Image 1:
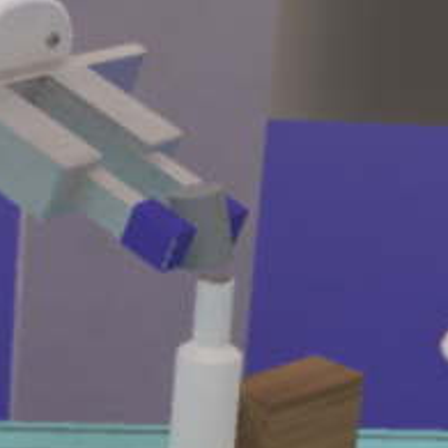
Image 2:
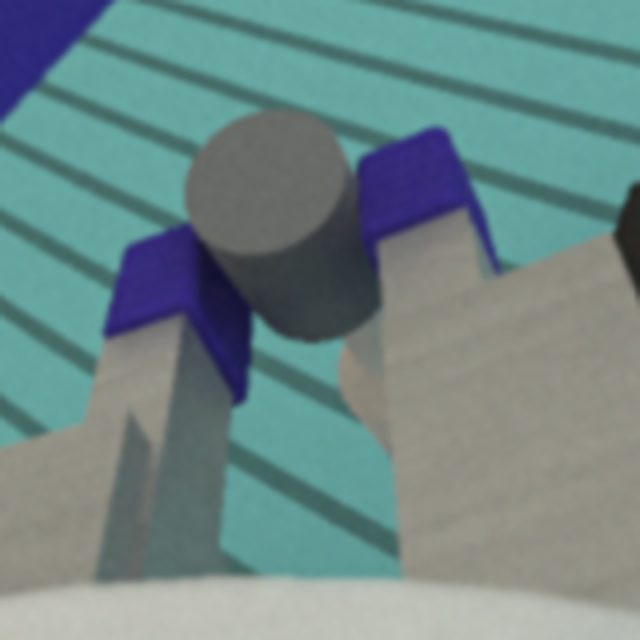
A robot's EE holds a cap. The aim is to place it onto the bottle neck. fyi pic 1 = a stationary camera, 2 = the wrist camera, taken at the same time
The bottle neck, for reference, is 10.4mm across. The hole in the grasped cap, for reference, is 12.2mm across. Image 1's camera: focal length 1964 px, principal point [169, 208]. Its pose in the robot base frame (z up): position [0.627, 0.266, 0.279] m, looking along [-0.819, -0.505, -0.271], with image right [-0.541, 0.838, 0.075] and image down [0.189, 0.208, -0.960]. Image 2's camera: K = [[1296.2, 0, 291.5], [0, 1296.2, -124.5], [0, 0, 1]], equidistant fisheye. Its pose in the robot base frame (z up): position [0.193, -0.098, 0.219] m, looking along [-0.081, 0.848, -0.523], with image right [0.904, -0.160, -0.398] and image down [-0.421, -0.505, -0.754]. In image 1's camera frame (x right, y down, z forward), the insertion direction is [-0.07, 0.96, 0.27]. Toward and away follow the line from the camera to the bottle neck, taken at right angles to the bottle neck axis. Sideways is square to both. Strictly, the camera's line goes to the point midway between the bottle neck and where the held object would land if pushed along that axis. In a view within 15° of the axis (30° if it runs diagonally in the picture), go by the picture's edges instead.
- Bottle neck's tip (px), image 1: [215, 278]
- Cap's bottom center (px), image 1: [205, 262]
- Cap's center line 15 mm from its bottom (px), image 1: [198, 211]
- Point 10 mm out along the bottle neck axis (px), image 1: [218, 245]
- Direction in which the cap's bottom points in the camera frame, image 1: [0.13, 0.96, 0.24]
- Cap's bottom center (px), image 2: [321, 276]
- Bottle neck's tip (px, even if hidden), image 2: [338, 257]
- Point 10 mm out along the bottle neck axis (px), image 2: [303, 205]
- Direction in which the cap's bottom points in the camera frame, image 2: [0.28, 0.68, 0.68]
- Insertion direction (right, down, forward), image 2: [0.40, 0.75, 0.52]
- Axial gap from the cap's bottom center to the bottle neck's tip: 3.5 mm
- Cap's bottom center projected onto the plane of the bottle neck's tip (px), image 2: [333, 294]
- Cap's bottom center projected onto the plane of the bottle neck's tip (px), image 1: [204, 273]
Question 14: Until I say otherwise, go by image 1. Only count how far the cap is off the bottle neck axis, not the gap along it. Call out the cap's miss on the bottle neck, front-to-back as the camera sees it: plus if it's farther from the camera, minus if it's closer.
+3.8 mm
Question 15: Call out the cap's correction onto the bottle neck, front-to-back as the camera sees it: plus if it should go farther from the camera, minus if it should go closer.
-3.8 mm
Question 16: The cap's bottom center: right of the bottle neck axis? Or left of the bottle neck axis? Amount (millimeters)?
3.3 mm left
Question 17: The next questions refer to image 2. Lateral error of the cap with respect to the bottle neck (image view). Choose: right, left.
Left
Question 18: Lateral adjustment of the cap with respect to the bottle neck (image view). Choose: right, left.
Right
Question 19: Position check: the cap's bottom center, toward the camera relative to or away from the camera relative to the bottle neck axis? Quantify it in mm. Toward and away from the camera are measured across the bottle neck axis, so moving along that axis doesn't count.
4.2 mm toward
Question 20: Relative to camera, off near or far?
Near
